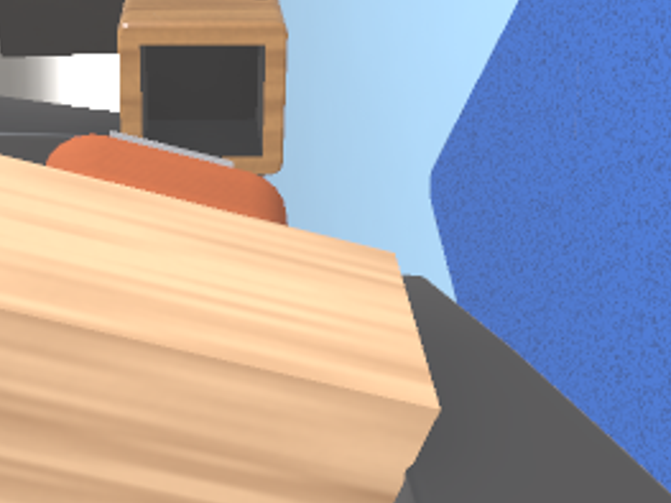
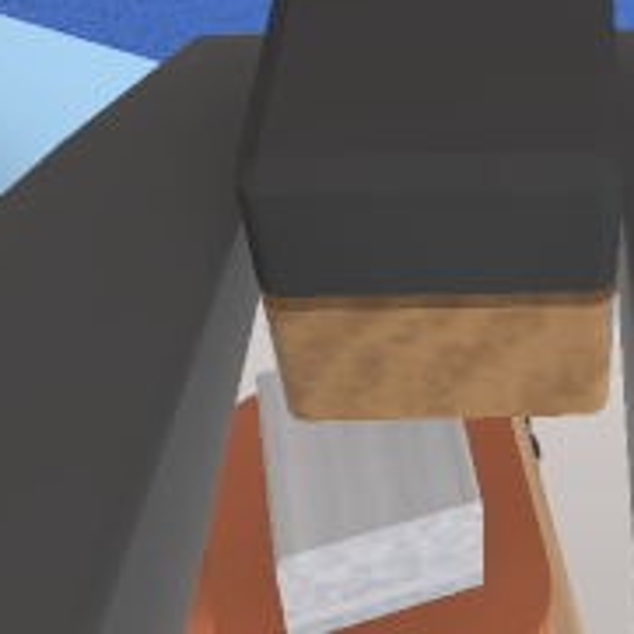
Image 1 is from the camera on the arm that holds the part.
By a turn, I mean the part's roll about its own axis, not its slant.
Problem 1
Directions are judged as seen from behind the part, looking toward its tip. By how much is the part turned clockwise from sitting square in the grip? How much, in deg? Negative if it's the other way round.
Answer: +15
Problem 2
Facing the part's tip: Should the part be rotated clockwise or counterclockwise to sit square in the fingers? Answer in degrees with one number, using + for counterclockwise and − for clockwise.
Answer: -15
